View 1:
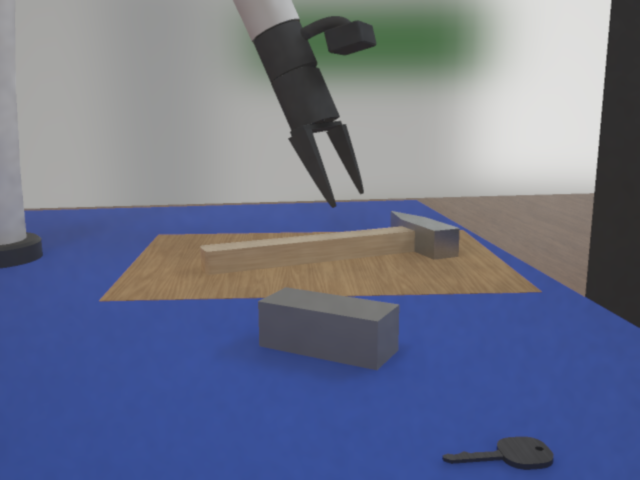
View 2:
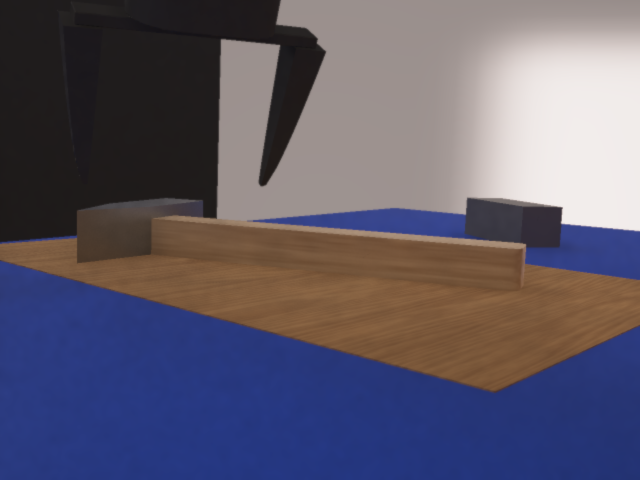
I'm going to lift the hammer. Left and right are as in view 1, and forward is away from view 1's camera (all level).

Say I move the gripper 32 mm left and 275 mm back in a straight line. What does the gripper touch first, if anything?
Nothing
